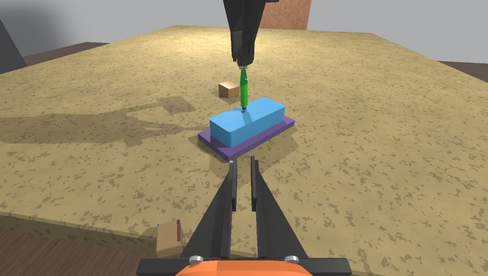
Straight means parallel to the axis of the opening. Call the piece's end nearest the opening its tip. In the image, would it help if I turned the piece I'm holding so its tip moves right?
No
